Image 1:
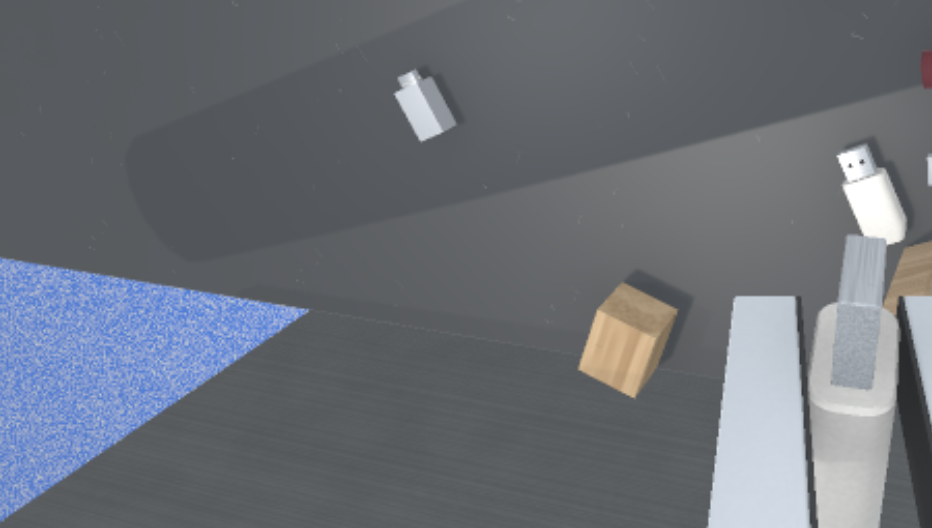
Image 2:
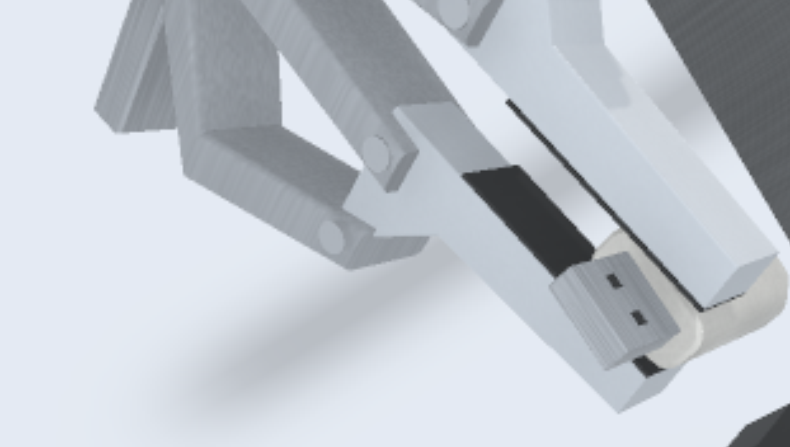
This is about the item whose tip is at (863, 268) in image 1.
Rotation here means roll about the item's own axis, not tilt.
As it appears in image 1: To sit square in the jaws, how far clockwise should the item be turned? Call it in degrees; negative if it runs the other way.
-10
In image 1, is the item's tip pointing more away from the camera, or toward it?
toward
